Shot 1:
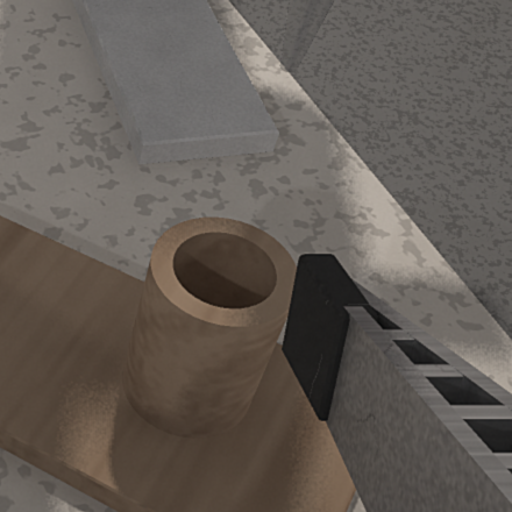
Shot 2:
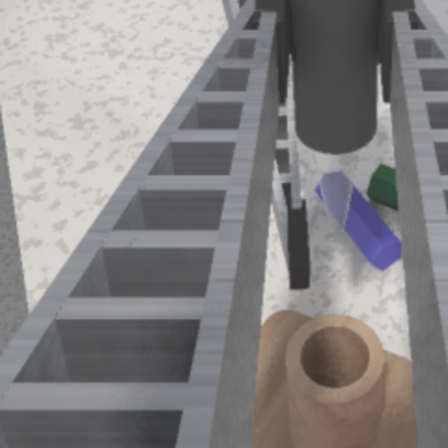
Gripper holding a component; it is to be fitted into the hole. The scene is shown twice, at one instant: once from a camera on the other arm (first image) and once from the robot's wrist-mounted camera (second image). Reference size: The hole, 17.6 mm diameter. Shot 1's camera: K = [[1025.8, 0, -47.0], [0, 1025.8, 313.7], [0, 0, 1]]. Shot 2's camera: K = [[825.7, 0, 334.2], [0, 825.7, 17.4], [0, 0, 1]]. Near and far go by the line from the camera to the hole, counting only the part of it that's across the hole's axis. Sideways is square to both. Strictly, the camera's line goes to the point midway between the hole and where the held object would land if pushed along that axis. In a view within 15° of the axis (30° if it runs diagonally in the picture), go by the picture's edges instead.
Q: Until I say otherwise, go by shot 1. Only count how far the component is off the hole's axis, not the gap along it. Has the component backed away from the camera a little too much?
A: No
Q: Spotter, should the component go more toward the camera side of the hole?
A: No
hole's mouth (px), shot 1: [224, 269]
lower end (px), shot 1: [288, 66]
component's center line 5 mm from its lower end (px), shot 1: [298, 36]
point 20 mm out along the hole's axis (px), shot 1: [253, 182]
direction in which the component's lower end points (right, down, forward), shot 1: [-0.02, 0.64, 0.77]
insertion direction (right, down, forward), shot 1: [-0.02, 0.64, 0.77]
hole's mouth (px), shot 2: [335, 356]
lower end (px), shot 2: [337, 235]
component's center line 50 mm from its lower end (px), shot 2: [335, 56]
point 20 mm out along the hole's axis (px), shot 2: [334, 305]
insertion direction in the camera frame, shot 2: [0.01, 0.83, 0.55]
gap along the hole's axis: 42.9 mm
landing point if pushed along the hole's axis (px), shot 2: [338, 351]
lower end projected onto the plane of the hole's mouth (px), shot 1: [219, 275]
